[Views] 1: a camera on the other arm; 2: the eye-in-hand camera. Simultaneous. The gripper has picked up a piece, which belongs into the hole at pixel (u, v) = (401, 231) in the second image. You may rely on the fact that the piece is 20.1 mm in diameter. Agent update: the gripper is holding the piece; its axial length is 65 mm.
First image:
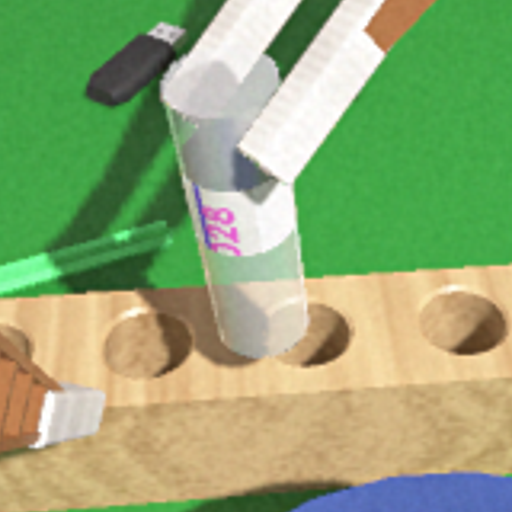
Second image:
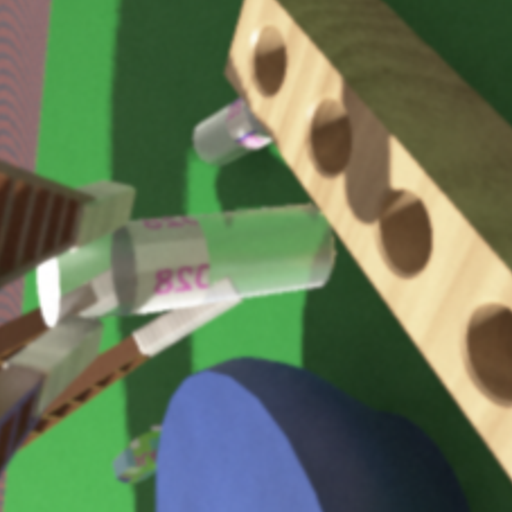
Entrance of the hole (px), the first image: (306, 330)
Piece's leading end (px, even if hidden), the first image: (263, 325)
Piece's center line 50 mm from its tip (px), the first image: (232, 148)
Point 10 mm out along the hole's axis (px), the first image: (305, 301)
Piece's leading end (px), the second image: (316, 244)
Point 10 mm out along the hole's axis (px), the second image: (368, 236)
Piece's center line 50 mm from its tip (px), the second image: (116, 268)
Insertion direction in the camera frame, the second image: [0.82, -0.05, 0.56]
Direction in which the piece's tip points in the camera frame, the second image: [0.87, -0.03, 0.50]
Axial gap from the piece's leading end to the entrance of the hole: 15 mm
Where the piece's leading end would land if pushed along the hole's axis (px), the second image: (365, 236)
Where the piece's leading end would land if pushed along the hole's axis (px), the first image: (266, 369)
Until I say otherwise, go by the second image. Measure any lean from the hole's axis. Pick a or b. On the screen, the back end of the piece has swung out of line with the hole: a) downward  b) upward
b
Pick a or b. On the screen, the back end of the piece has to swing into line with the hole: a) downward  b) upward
a
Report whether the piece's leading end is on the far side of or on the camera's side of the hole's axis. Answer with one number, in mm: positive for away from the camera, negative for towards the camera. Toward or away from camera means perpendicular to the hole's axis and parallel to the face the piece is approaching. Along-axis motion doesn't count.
15
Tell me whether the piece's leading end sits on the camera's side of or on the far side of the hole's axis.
Far side
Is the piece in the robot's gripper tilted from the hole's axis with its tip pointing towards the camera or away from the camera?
Towards
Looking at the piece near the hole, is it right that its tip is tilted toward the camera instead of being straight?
Yes
